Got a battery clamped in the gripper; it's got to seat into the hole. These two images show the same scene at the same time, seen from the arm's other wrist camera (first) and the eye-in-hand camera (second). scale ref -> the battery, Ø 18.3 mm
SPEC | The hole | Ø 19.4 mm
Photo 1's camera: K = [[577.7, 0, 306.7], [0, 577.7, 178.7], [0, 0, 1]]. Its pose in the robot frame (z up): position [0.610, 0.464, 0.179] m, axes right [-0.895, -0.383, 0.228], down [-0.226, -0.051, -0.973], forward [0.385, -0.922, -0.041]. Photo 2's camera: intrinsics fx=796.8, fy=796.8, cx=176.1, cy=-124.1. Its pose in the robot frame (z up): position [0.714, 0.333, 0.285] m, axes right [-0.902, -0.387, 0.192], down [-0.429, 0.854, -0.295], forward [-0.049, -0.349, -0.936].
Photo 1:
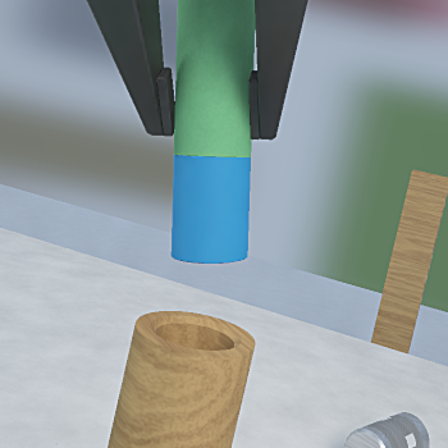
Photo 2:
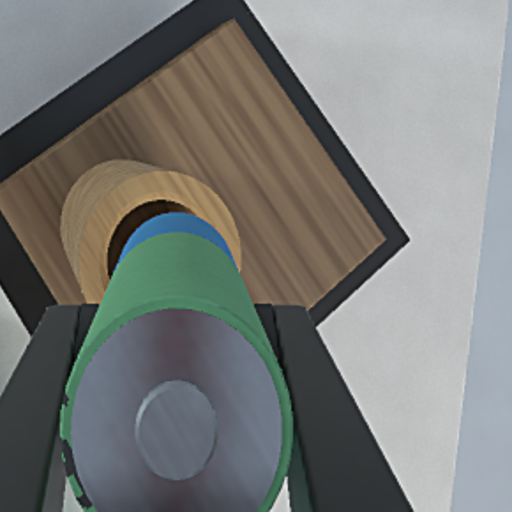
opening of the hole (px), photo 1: (196, 331)
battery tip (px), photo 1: (209, 257)
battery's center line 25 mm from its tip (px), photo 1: (212, 153)
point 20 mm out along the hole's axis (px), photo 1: (214, 252)
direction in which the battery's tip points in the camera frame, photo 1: [-0.04, 1.00, 0.05]
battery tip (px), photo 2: (176, 275)
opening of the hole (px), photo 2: (161, 258)
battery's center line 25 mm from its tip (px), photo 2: (176, 311)
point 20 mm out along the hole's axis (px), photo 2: (184, 278)
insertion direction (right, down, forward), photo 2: [-0.19, 0.30, 0.94]
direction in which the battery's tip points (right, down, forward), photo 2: [0.00, 0.30, 0.95]
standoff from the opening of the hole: 18.5 mm
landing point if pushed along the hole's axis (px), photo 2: (156, 257)
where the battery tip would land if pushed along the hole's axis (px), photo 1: (193, 330)
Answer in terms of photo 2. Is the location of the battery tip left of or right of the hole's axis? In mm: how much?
0.9 mm left
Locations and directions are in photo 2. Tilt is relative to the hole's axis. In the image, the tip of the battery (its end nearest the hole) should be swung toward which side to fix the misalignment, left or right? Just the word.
left
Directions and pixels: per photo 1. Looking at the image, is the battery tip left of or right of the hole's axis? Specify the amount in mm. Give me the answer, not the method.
0.9 mm left
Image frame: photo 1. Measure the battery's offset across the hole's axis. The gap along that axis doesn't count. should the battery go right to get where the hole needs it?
yes
